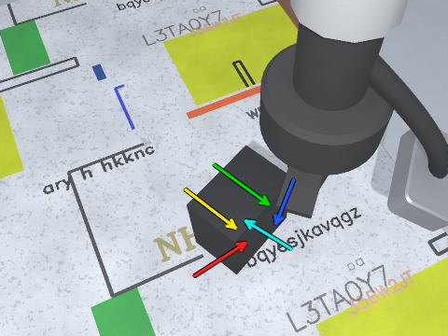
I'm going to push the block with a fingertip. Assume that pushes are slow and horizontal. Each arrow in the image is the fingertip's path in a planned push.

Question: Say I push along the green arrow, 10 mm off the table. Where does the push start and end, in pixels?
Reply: From [214, 165] to [268, 204]

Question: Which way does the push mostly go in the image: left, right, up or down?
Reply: right

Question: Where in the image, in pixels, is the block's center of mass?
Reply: [241, 211]

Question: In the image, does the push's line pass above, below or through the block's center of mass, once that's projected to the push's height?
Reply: Above it

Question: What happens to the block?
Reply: It slides, and turns clockwise by about 50° (seen from above).
